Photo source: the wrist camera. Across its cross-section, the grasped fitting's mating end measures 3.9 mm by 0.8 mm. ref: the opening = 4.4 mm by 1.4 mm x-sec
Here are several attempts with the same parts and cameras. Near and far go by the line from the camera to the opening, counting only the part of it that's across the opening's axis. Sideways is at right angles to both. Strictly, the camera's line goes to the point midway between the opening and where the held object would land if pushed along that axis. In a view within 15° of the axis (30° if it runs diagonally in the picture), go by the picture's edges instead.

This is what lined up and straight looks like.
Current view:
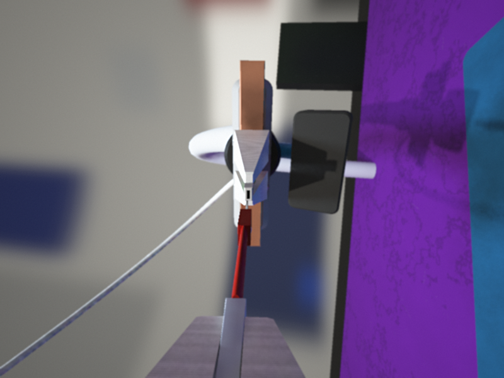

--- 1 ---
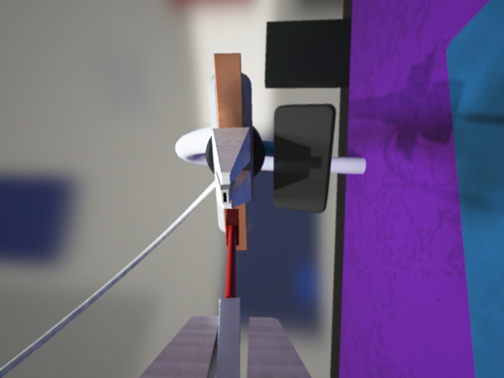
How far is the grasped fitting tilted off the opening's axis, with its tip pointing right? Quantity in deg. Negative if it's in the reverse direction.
-2.6
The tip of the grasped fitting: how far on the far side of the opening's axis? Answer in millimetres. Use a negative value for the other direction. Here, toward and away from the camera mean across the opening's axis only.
1
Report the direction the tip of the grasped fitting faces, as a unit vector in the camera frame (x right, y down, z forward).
[-0.06, -0.34, 0.94]
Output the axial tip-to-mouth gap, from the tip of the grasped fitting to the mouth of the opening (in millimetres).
3 mm

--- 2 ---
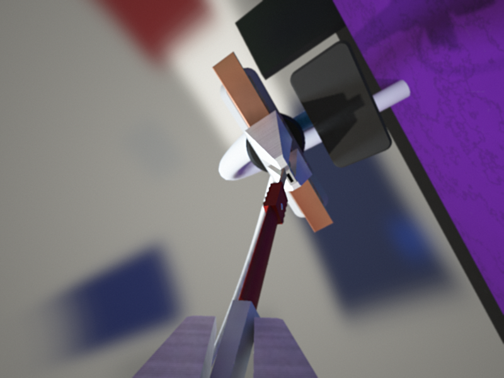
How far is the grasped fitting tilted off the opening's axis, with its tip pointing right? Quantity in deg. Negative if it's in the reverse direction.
18.9
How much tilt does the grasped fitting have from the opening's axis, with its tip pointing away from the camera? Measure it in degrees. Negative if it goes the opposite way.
-9.3
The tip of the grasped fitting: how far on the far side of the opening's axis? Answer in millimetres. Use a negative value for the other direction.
-7
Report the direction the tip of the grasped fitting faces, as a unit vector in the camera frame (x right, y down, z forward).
[0.25, -0.57, 0.78]
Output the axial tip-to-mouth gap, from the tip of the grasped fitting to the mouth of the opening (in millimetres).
11 mm
